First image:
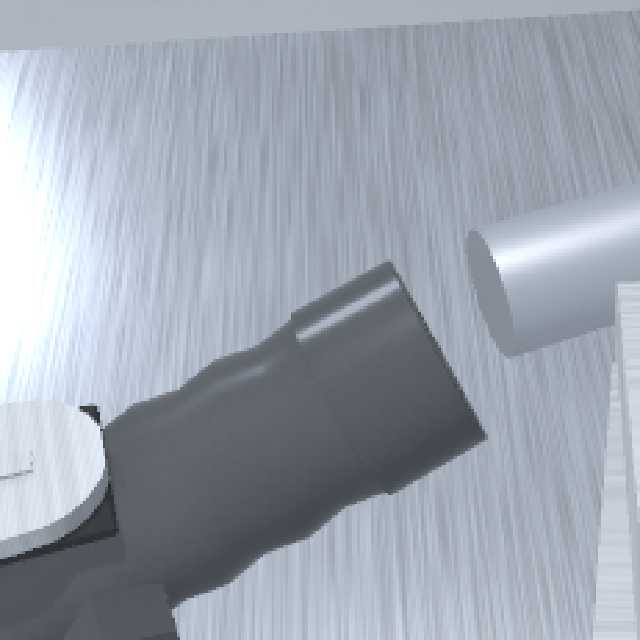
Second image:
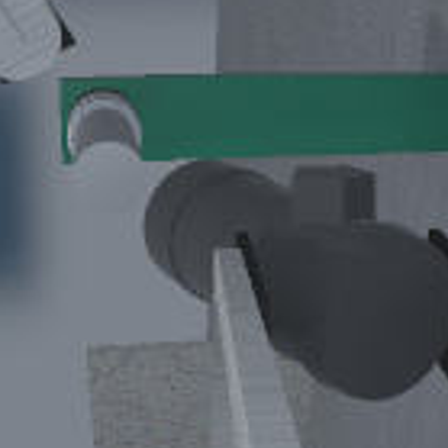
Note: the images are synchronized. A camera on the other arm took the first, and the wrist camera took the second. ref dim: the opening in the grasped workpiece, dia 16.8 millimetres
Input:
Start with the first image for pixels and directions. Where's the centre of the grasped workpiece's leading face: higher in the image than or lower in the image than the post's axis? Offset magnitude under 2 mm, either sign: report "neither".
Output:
Lower
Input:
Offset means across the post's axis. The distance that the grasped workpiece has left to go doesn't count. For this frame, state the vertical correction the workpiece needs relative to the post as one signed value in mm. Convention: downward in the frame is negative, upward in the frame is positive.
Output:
+5 mm
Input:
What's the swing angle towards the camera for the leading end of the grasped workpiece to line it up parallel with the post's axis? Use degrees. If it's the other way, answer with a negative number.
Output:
-10
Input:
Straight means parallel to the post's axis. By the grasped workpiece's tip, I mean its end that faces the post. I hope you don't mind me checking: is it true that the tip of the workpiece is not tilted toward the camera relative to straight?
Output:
No
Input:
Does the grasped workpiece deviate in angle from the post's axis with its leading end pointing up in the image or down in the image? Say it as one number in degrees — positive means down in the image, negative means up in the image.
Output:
-12
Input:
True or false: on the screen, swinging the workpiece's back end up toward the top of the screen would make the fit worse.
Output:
False
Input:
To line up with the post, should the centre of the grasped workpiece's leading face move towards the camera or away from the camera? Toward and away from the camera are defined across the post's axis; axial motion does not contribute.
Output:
Towards
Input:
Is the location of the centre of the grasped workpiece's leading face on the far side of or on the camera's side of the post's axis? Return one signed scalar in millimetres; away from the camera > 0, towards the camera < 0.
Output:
22
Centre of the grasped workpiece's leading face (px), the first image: (438, 348)
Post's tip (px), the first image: (490, 293)
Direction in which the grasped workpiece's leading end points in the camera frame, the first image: [0.86, -0.48, 0.16]
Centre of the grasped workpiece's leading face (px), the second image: (203, 222)
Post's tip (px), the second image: (109, 178)
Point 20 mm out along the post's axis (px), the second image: (111, 201)
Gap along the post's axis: 4 mm
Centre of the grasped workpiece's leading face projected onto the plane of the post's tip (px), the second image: (200, 217)
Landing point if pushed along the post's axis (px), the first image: (467, 339)
